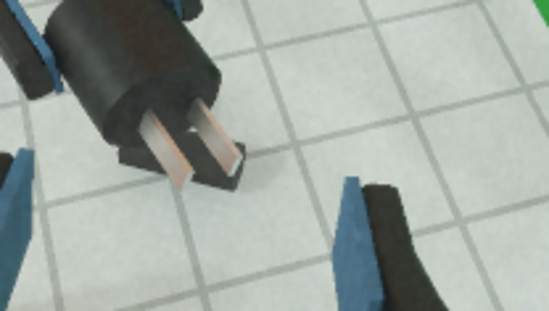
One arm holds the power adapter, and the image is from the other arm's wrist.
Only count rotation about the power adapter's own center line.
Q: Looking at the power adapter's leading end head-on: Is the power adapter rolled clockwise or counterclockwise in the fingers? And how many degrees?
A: 24 degrees clockwise
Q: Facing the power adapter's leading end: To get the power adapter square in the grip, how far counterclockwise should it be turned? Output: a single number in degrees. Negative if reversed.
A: +24
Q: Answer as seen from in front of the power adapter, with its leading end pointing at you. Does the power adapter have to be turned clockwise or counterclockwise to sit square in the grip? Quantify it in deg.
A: 24 degrees counterclockwise
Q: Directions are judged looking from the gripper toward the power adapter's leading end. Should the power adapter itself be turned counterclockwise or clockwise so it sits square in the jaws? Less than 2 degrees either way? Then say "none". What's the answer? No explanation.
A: clockwise
